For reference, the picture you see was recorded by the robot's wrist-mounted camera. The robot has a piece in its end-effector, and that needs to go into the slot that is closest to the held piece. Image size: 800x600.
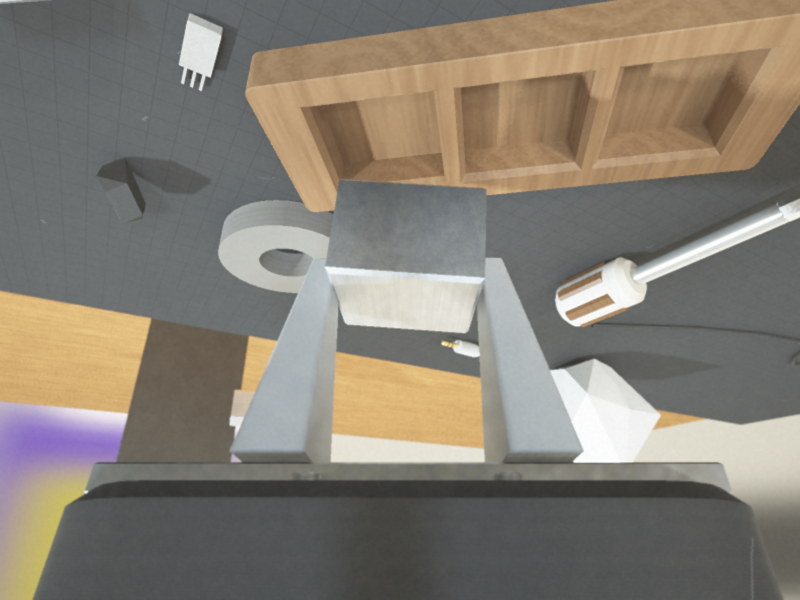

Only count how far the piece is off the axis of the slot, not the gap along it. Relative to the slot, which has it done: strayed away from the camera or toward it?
toward

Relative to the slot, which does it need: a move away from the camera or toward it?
away

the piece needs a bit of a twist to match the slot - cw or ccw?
ccw

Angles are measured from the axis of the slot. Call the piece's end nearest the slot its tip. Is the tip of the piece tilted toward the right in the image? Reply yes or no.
yes

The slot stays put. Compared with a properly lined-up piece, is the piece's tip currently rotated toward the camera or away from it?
The tip is rotated 3° toward the camera.

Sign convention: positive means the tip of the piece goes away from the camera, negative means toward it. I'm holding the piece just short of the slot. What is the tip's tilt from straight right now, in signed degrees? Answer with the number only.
-3

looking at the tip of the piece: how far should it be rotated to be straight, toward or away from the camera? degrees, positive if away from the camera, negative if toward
+3°

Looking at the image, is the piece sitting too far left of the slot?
No

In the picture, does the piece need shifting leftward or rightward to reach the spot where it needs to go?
It needs shifting leftward.
